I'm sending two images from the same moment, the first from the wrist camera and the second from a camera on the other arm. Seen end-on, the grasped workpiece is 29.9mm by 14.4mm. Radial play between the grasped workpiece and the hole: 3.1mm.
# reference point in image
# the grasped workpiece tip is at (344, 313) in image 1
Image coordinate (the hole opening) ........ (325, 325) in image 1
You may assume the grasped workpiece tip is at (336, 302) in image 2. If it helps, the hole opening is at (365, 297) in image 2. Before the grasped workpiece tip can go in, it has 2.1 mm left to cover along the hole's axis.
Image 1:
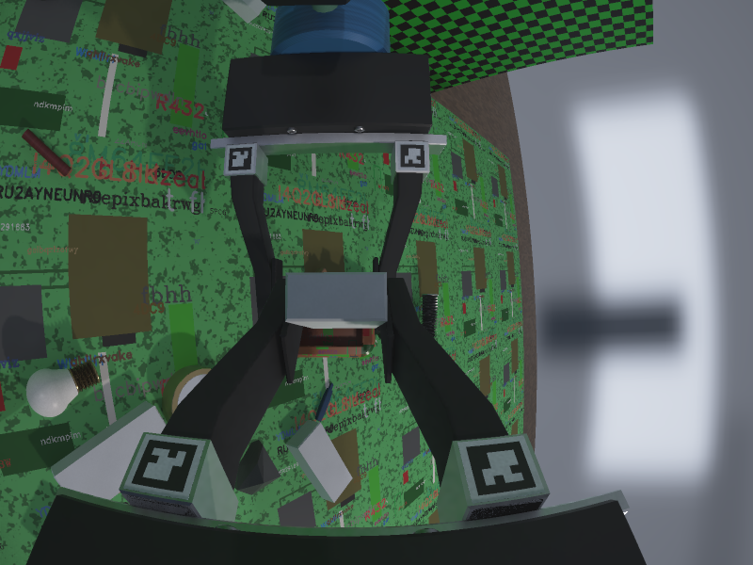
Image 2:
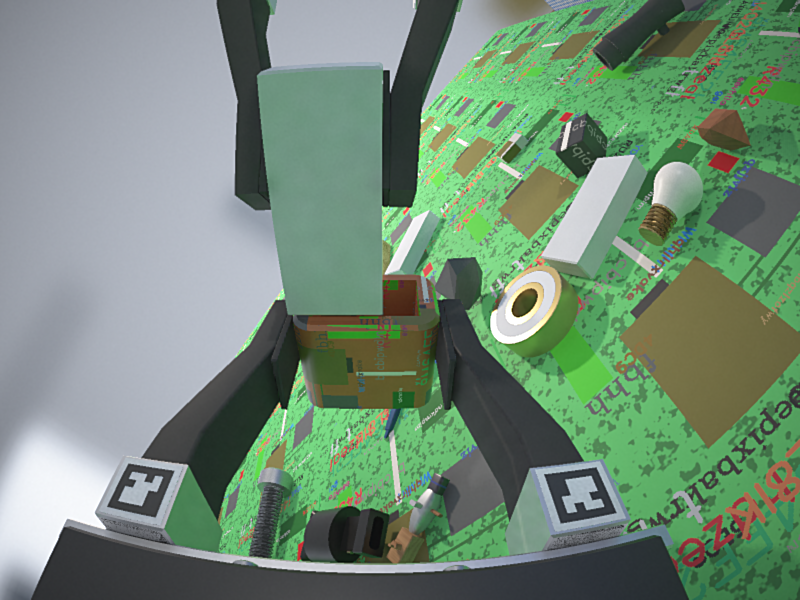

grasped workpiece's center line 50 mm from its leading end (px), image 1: (339, 303)
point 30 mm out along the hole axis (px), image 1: (319, 322)
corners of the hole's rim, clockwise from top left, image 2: (316, 280), (416, 280), (420, 316), (308, 316)
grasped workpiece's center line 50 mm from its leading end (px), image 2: (326, 152)
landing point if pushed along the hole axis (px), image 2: (337, 307)
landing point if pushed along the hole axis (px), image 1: (344, 313)
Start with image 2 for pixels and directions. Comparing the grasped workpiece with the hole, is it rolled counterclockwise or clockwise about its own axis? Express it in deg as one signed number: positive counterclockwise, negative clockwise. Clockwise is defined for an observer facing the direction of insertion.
0.0
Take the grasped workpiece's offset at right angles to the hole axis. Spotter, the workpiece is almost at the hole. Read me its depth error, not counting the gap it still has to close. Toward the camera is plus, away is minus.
+5 mm
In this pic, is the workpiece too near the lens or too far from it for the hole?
Too near
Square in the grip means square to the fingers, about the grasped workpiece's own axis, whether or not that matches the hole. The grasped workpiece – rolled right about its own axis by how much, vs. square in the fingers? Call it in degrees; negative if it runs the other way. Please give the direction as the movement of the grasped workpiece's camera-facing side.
0.0
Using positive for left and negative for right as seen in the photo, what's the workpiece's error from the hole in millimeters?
+10 mm
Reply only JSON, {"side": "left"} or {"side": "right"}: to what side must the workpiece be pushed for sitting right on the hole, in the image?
{"side": "right"}
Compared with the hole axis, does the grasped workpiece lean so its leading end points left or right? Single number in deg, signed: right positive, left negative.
0.0
